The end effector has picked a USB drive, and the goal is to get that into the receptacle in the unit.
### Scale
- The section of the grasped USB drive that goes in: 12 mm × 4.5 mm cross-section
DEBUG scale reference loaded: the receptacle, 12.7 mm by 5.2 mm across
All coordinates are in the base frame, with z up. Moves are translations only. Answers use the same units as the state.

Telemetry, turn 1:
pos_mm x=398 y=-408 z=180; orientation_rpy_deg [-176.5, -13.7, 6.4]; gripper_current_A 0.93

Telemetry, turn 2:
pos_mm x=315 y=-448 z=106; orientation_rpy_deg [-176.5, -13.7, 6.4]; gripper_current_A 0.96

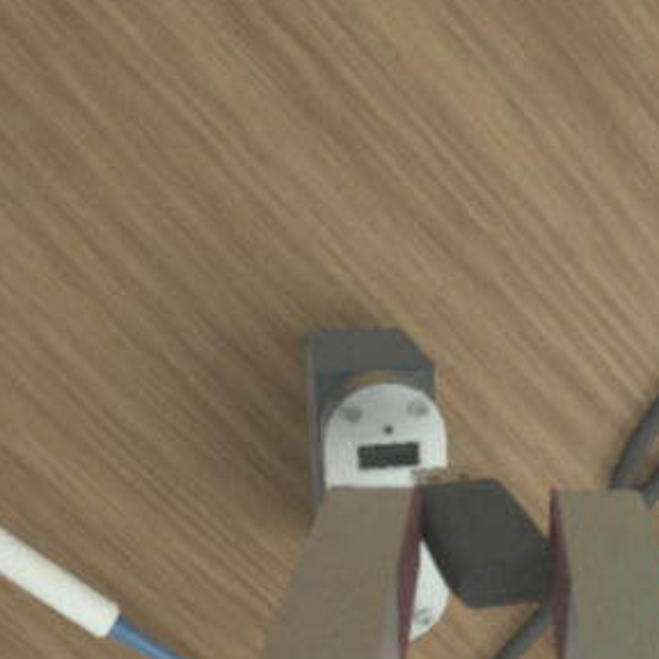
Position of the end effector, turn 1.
x=398 y=-408 z=180

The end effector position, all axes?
x=315 y=-448 z=106
